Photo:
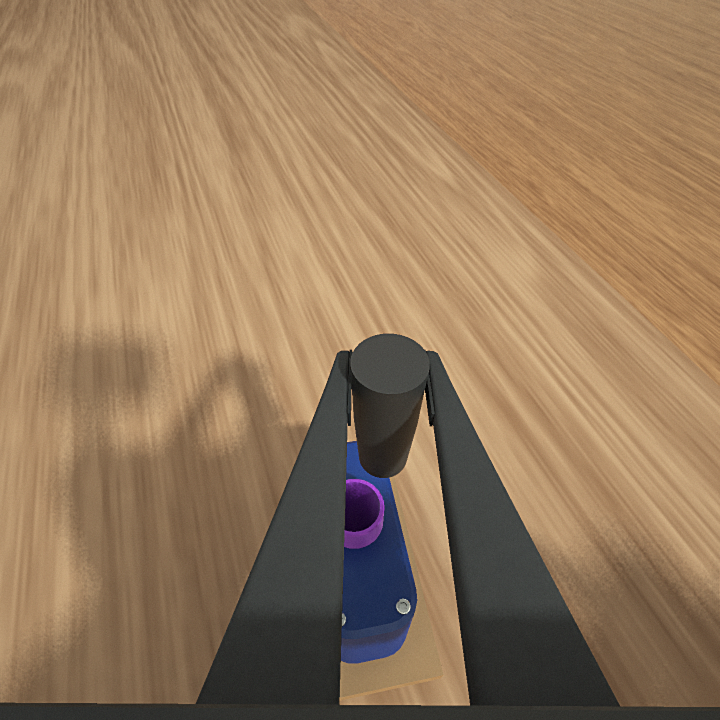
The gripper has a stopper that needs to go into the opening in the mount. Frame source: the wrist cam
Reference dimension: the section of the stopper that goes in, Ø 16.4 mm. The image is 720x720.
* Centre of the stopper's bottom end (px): [382, 455]
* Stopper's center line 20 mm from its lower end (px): [385, 416]
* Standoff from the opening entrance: 26 mm
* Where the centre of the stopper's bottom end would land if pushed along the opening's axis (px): [379, 496]

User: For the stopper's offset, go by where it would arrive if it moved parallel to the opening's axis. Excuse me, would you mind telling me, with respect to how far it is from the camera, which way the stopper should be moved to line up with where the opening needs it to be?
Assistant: Nearer the camera

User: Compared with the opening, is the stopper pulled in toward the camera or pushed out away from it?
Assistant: Pushed out
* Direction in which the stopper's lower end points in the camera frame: [0.00, 0.65, 0.76]
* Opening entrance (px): [354, 506]

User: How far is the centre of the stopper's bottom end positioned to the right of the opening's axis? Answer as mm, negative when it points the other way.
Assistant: 8

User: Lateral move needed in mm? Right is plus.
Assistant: -8 mm
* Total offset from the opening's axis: 9 mm
